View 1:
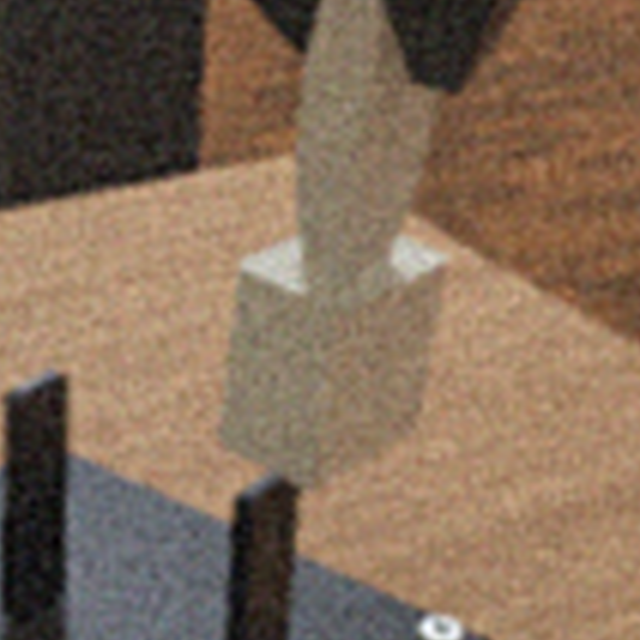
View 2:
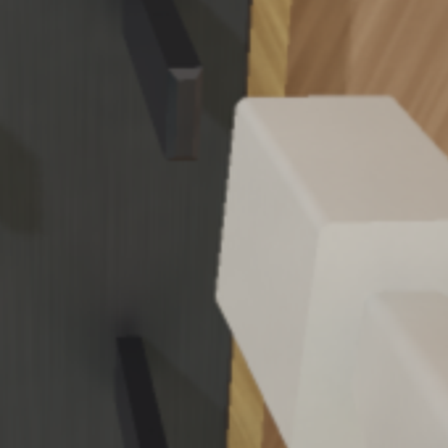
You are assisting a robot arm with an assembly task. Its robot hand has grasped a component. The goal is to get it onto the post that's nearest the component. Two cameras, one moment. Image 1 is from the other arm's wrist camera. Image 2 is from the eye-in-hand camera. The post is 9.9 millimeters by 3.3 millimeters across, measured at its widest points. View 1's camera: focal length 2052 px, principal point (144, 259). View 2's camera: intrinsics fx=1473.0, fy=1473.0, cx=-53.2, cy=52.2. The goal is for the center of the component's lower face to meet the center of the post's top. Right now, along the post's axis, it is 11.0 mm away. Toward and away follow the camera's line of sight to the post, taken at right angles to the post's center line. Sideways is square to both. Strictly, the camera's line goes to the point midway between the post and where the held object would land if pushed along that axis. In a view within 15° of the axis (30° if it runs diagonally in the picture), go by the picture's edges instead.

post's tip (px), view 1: (267, 479)
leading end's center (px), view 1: (318, 436)
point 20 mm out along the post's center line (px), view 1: (277, 333)
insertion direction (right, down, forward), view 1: [-0.03, 0.91, 0.42]
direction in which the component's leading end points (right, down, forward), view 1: [-0.09, 0.89, 0.45]
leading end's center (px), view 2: (303, 201)
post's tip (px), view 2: (185, 118)
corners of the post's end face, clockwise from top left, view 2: (177, 79), (195, 79), (192, 156), (175, 156)
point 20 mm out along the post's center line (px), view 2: (223, 218)
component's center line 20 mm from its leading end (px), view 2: (382, 321)
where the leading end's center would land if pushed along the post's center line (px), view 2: (276, 148)
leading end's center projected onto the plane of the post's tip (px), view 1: (312, 517)
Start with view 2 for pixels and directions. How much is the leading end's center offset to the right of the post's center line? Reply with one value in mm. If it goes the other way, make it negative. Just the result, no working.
6.9
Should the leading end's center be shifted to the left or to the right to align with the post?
left
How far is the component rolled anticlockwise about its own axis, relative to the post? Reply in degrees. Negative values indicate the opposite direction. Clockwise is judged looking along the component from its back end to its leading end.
-3
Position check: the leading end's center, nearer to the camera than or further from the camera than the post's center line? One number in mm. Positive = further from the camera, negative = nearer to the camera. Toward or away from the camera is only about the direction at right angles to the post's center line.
6.9
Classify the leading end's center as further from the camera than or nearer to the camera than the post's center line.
further
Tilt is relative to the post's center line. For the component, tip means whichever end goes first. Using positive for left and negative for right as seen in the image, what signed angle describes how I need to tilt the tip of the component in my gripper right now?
-4°
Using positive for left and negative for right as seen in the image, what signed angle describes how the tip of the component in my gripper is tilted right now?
4°
